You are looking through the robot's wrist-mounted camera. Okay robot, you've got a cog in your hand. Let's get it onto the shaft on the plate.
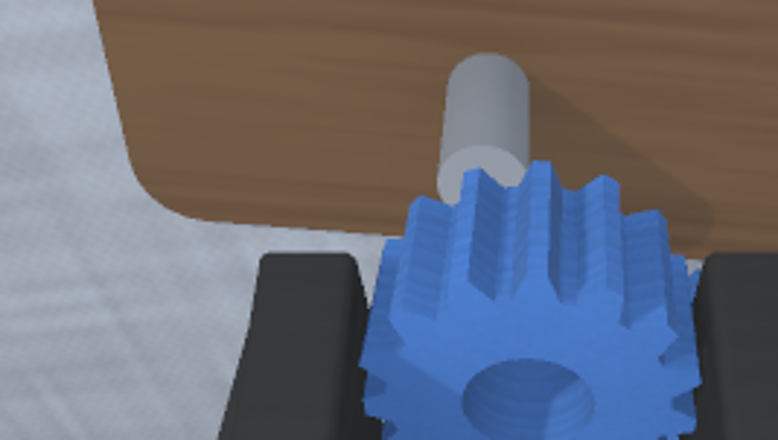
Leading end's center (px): (533, 290)
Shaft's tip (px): (483, 184)
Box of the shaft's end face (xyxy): [437, 145, 529, 221]
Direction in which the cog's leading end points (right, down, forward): [0.03, -0.73, 0.69]
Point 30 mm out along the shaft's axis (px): (473, 369)
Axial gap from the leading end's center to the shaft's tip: 25 mm
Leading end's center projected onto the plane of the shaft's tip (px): (532, 140)
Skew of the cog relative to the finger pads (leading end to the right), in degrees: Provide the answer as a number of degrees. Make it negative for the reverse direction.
2
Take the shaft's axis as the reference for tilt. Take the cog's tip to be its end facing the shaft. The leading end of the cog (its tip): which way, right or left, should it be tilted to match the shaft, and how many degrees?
Left, 2°
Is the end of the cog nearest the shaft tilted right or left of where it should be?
right
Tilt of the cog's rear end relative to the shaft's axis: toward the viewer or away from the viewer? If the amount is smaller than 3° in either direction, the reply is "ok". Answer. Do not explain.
ok
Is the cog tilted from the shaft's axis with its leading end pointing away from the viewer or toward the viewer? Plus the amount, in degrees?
0°
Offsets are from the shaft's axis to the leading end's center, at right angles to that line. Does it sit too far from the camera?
No.
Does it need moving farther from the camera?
Yes.
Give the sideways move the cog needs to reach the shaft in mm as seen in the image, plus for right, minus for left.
-6 mm
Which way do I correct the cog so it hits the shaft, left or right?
left
